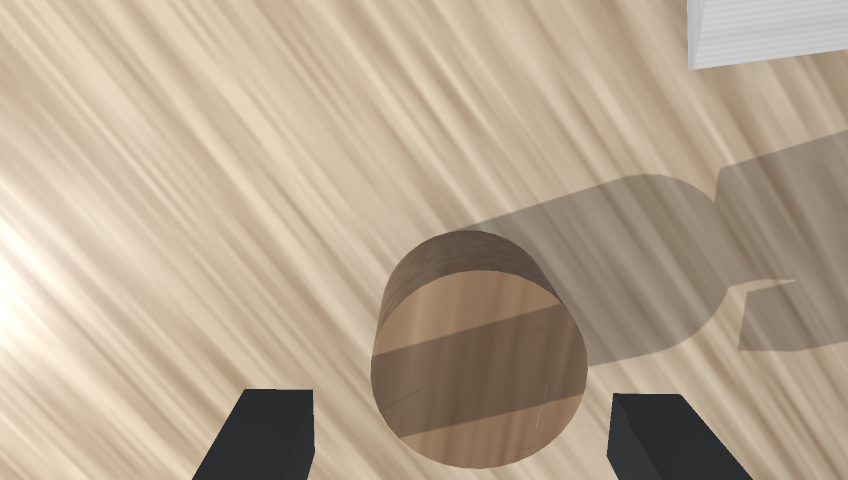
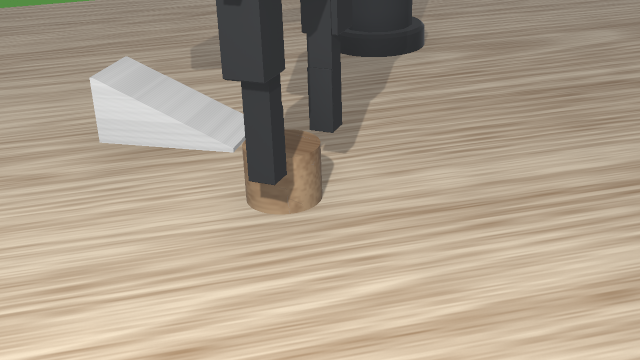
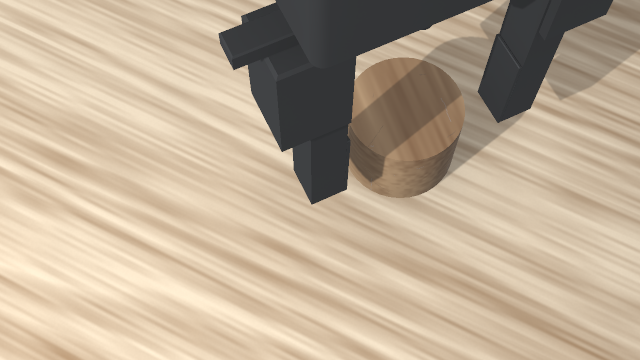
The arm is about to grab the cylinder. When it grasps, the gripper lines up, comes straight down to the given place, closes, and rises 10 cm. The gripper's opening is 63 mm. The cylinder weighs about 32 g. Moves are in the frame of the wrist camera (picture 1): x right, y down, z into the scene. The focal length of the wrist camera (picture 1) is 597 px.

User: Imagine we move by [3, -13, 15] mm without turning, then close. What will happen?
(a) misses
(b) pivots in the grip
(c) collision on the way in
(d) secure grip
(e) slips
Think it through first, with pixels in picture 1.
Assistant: Open fingertips: [337, 346] and [601, 350]
Their height above the table: 14 mm
Way in: clear.
The fingers overlap it by 20 mm from their tips.
Width at the pads: 43 mm
Once gripped, the pads press on it head-on.
Weight: about 32 g
Center of mass: [472, 340], 3 mm horizontally from the middle of where it's gripped
The pads can hold that.
Answer: d
